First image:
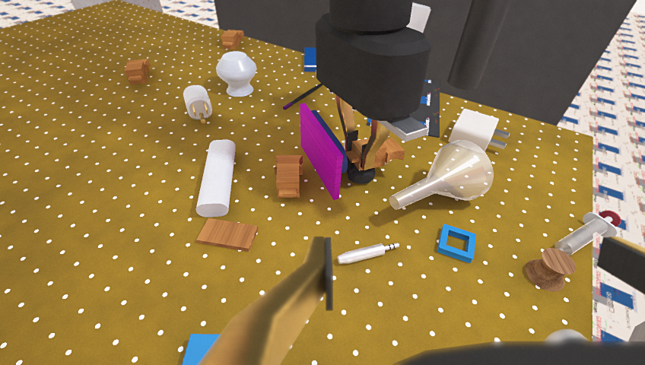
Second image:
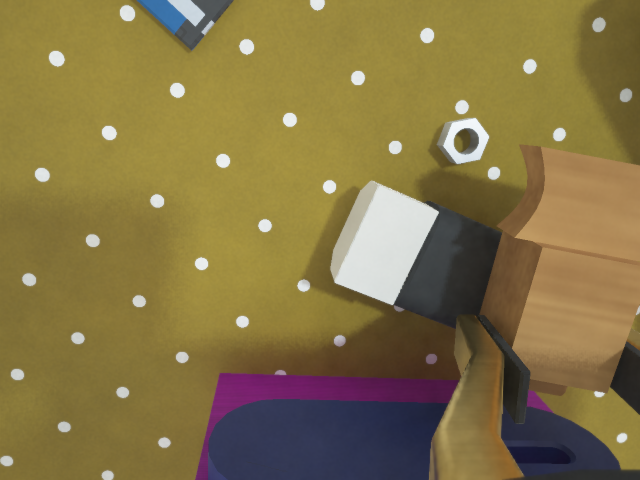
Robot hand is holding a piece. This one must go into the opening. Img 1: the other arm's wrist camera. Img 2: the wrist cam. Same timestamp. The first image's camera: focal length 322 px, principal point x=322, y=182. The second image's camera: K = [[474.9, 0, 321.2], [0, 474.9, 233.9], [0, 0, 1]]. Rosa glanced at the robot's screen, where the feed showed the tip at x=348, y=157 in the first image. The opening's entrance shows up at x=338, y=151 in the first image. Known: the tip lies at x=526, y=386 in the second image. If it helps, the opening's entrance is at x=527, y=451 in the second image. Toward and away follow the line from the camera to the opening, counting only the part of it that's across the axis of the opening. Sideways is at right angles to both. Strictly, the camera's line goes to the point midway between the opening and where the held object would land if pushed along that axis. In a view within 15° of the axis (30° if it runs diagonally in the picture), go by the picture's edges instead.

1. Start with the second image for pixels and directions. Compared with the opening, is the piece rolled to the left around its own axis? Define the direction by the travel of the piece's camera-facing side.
yes

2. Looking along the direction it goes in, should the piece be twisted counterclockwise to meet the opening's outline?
Yes.

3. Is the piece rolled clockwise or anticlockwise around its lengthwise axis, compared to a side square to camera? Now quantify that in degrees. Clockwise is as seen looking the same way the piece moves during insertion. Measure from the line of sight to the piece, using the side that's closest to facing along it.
28.0 degrees anticlockwise
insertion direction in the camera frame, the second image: [-0.08, 0.97, 0.24]
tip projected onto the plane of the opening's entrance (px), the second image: x=517, y=427
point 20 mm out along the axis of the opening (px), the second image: x=547, y=361

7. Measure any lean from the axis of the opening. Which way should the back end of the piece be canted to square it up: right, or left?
It should be canted left.

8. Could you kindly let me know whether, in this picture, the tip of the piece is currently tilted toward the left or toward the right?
The tip is tilted toward the left.

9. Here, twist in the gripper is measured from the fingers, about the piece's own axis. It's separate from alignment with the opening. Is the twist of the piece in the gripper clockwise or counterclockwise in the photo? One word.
clockwise

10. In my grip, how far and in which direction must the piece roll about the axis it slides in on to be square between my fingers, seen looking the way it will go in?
2.1° counterclockwise
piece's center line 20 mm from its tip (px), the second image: x=553, y=298

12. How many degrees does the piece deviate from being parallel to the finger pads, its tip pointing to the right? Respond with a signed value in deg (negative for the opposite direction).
-10.5
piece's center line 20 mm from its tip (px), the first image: x=369, y=153

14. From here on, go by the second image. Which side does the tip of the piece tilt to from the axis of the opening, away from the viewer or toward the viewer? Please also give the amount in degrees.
3.1 degrees toward

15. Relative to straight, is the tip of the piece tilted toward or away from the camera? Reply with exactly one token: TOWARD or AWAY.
TOWARD

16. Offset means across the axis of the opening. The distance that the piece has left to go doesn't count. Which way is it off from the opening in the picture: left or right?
Left

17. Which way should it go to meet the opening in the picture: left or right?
Right
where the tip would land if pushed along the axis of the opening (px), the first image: x=338, y=159

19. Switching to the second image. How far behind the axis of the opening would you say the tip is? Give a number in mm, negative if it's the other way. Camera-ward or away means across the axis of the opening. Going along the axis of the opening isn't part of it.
7.2

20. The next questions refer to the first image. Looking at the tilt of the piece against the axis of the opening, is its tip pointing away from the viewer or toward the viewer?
away

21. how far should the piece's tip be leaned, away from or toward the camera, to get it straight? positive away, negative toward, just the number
-4.2°

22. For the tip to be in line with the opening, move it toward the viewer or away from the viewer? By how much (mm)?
3.9 mm toward
